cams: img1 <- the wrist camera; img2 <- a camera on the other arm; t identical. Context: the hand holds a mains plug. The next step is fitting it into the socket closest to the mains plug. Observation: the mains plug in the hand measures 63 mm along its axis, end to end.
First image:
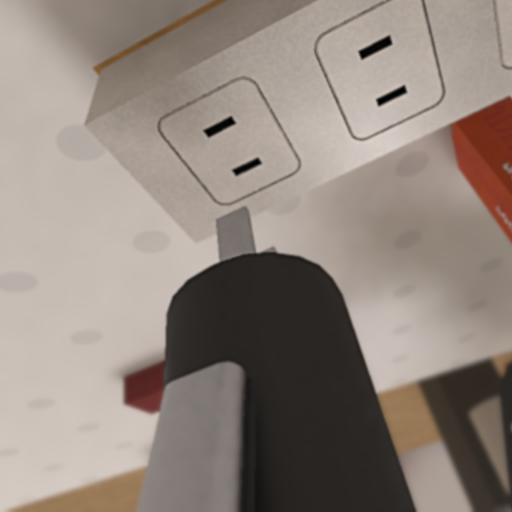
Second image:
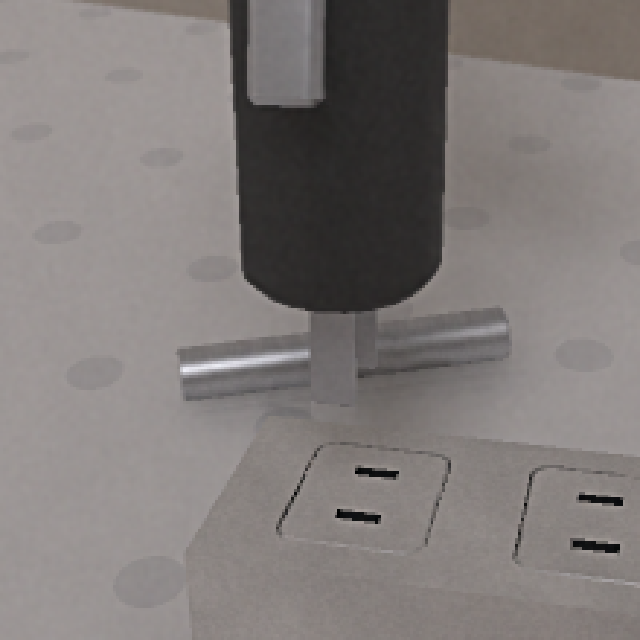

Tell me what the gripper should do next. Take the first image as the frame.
Move the mains plug 5 mm nearer to the camera. Then slide it straight in.
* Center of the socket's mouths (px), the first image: (233, 147)
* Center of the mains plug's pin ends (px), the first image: (247, 234)
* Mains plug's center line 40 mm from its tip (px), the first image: (281, 448)
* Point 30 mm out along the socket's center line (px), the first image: (249, 242)
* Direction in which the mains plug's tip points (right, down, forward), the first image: [-0.18, -0.62, 0.76]
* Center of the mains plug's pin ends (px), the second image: (345, 384)
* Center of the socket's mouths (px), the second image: (367, 494)
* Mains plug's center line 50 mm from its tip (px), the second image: (341, 48)
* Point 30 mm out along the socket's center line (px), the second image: (365, 327)
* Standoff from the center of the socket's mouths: 23 mm
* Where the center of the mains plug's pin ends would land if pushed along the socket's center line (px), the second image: (347, 509)
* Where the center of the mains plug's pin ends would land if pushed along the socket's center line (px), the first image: (236, 166)
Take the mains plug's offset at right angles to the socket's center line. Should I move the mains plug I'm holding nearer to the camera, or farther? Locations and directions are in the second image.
I should move it farther.
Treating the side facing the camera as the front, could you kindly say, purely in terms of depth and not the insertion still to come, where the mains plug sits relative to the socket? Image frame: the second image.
In front of it
